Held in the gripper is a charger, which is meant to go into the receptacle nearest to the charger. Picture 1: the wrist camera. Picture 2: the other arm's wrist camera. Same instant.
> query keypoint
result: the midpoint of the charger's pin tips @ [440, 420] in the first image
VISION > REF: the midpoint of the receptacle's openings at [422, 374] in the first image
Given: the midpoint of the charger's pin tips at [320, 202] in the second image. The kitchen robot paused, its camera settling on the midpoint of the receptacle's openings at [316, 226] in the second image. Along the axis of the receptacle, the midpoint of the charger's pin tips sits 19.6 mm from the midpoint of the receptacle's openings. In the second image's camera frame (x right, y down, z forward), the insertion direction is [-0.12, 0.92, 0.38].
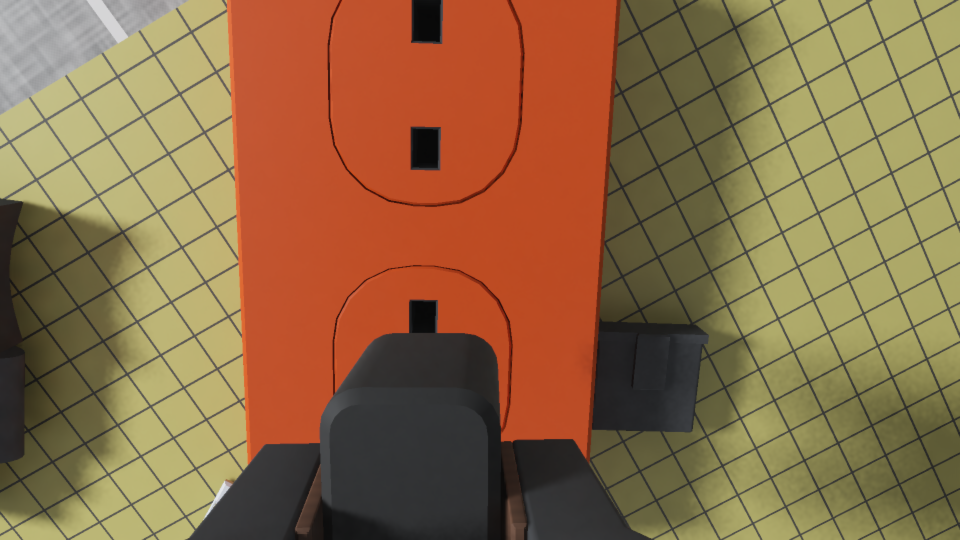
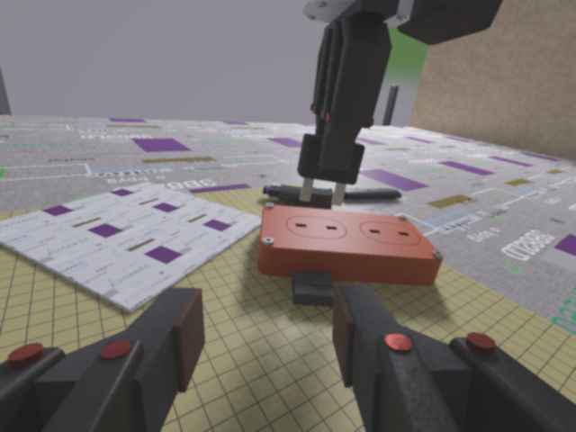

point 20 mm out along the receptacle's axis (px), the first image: [417, 417]
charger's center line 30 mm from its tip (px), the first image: [422, 509]
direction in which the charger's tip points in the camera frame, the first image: [0.01, -0.14, 0.99]
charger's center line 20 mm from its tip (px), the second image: [326, 174]
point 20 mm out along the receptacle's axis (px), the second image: [320, 200]
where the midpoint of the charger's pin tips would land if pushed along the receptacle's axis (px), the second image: [316, 228]
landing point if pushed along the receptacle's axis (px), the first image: [441, 377]
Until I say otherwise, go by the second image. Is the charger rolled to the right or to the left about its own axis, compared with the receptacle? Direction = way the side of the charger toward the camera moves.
right
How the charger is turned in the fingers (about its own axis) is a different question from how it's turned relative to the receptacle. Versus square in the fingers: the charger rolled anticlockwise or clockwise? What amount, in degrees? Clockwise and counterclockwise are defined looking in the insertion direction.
0°
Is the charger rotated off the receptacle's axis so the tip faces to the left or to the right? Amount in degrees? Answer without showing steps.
left, 3°
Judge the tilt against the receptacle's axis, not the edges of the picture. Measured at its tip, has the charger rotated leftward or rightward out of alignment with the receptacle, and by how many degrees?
Leftward, 3°
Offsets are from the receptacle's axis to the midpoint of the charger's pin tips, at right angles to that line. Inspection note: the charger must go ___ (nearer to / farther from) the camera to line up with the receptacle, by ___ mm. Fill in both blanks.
Farther from, 3.8 mm
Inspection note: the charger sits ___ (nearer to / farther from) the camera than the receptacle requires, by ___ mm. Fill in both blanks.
Nearer to, 3.8 mm
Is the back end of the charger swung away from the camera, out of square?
Yes
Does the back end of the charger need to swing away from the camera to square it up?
No
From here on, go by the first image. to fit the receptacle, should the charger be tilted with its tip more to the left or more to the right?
left
